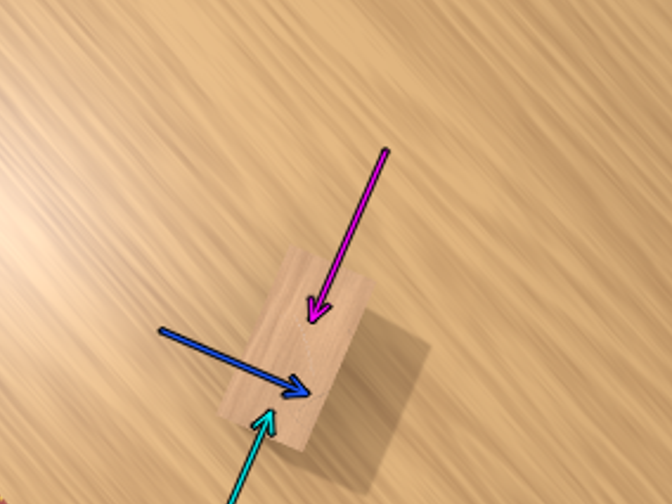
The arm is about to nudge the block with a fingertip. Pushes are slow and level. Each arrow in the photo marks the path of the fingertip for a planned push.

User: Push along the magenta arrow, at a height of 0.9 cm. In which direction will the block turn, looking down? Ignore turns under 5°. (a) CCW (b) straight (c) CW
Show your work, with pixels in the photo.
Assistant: The push goes from (385, 151) to (312, 319).
In the photo, it goes mostly down.
The center of mass is at (295, 355).
The push's line passes through the center of mass.
Pushing down, through the center of mass, slides it with almost no turn.
Answer: b
